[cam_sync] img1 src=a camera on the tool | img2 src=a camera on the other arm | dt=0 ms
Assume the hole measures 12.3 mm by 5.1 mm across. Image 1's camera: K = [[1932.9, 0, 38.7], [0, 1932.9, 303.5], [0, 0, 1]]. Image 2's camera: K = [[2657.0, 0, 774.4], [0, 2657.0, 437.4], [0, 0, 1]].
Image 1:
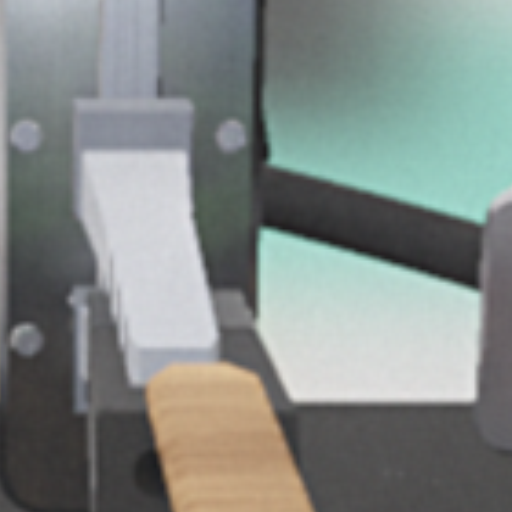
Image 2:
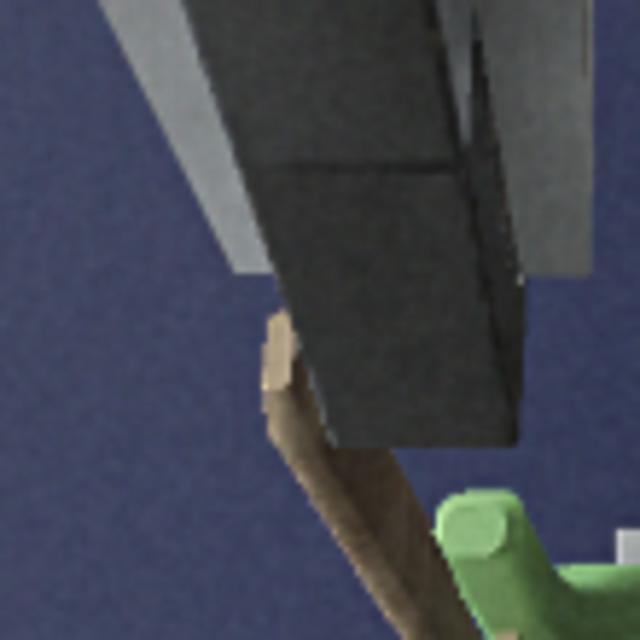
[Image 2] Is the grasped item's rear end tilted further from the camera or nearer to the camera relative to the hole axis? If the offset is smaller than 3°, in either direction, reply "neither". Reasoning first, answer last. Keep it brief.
Leading end at [279, 350]
30 mm back along its center line: [389, 534]
If it were straight, that would be at [339, 518]
The difference has a component of 31.4 px nearer to the camera
At about 11.53 px/mm, that's 31.4 / 11.53 = 2.7 mm
Its rear end leans asin(2.7 / 30) = 5° that way, so its leading end points further from the camera
Answer: nearer

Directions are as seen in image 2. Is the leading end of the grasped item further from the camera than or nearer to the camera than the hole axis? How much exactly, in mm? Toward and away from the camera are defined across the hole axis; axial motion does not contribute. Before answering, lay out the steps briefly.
Image 2: leading end at [279, 350], hole at [433, 317]
Image 1: leading end at [198, 373], hole at [197, 472]
Let g be the gap along the axis, d the offset away from image 2's camera, and s the offset to the right in image 2
s ≈ -10.6 mm
In image 2 it looks -0.1 mm out along the axis: 0.47 g - 0.88 d - 0.06 s = -0.1
In image 1 it looks 2.3 mm across the axis (right is positive): -0.84 d - 0.55 s = 2.3
Solving: g = 6.3 mm, d = 4.2 mm
Answer: 4.2 mm further

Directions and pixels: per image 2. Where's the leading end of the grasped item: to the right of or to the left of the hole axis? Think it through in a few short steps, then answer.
Leading end at [279, 350], hole at [433, 317]
Gap along the axis ≈ 6.4 mm
Pushed straight in, it lands at [263, 308]
Its miss has a component of 159.8 px to the left
Scale that way ≈ 15.08 px/mm
Offset = 159.8 / 15.08 = 10.6 mm
Answer: left

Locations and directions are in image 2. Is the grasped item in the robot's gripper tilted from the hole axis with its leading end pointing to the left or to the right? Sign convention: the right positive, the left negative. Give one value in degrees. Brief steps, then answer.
Leading end at [279, 350]
30 mm back along its center line: [389, 534]
If it were straight, that would be at [339, 518]
The difference has a component of 43.4 px to the right
At about 12.76 px/mm, that's 43.4 / 12.76 = 3.4 mm
Its rear end leans asin(3.4 / 30) = 7° that way, so its leading end points to the left
Answer: -7

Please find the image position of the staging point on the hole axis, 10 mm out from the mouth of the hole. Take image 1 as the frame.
[205, 504]

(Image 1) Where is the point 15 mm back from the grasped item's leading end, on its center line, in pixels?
[219, 438]

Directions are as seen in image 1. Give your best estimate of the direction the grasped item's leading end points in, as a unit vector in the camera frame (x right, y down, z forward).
[-0.04, -0.33, 0.94]

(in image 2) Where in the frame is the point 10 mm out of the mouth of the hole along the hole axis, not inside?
[448, 381]

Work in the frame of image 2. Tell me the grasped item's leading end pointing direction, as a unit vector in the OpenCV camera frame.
[-0.13, -0.46, -0.88]

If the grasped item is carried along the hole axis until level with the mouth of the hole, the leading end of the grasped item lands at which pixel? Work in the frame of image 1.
[193, 357]

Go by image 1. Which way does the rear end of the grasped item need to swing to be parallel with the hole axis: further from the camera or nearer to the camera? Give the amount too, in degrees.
8° nearer
